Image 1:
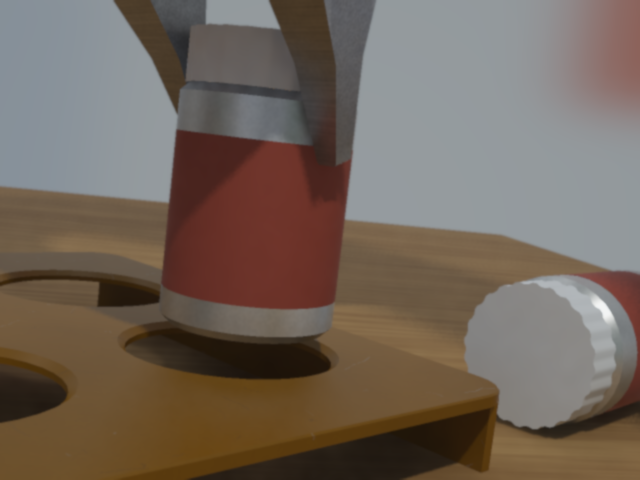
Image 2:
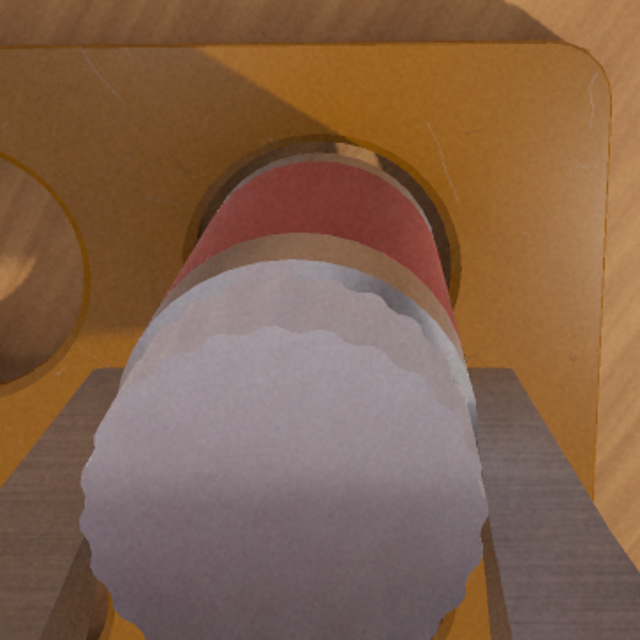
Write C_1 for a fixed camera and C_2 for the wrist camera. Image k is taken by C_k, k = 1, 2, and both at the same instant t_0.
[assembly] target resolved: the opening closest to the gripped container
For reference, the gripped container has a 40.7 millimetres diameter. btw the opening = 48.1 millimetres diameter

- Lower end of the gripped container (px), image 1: [245, 323]
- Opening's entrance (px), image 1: [229, 346]
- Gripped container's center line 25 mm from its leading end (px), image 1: [256, 218]
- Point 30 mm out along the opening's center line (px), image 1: [243, 219]
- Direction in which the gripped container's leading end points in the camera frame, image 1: [-0.12, 0.99, 0.12]
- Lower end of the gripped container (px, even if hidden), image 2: [321, 262]
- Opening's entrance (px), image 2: [321, 270]
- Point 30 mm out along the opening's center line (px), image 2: [311, 347]
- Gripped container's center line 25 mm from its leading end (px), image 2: [312, 324]
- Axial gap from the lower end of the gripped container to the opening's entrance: 5.3 mm
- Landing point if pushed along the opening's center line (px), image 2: [322, 251]
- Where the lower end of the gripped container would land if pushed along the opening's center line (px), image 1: [242, 345]
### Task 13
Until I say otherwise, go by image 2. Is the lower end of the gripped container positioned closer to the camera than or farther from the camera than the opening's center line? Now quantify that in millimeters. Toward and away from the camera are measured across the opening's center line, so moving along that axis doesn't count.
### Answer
3.7 mm closer
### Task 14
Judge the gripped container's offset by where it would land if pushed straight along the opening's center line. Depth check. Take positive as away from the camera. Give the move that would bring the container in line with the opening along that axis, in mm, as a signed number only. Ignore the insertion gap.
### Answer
+3.7
